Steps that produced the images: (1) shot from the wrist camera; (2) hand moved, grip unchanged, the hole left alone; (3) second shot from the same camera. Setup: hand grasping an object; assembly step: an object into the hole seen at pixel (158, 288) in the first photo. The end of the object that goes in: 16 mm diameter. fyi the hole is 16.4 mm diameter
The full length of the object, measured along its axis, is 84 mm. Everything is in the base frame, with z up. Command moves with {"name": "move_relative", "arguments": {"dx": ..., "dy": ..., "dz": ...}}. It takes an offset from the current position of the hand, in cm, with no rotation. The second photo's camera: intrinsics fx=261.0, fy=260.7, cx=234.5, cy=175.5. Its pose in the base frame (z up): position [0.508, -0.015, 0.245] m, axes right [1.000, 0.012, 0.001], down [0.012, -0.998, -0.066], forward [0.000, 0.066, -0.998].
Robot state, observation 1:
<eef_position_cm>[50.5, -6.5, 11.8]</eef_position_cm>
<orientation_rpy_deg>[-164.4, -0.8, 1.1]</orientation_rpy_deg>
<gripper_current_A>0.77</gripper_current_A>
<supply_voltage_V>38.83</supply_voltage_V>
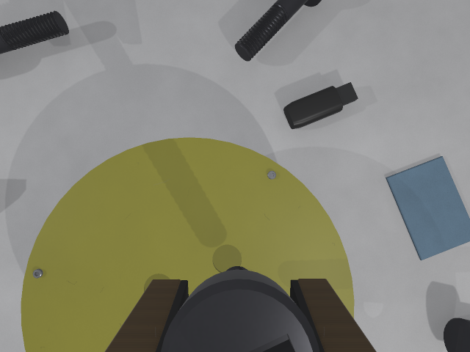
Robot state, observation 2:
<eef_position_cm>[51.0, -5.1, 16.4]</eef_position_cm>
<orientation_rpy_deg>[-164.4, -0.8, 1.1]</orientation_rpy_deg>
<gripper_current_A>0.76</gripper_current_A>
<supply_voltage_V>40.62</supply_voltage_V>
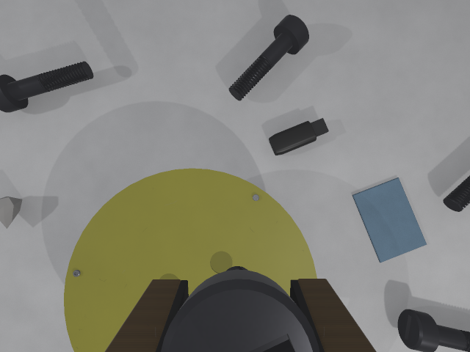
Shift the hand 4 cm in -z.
{"name": "move_relative", "arguments": {"dx": 0.0, "dy": 0.0, "dz": -4.0}}

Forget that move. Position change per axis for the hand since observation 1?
[0.5, 1.4, 4.6]
